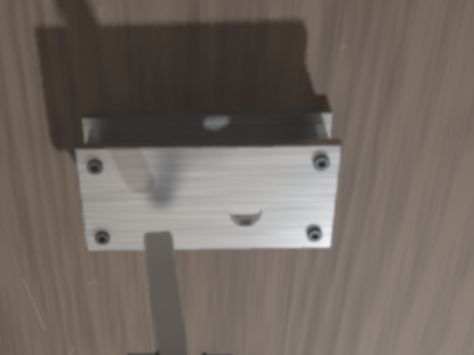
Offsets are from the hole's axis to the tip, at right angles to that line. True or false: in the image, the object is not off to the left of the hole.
False
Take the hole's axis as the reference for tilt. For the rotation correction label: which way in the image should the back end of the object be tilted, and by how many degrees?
Left, 6°
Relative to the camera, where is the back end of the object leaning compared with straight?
Away from the camera
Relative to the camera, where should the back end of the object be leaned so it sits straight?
Toward the camera
